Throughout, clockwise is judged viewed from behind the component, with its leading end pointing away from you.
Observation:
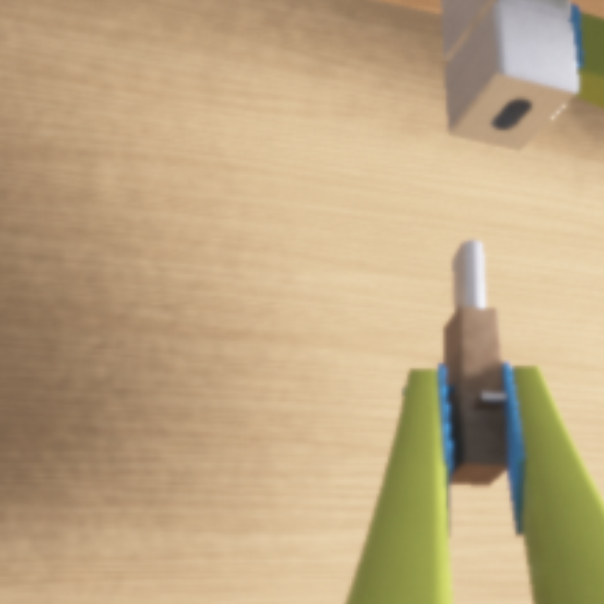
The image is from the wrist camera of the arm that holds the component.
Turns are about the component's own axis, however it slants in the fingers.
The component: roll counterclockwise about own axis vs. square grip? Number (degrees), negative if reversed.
-14.2
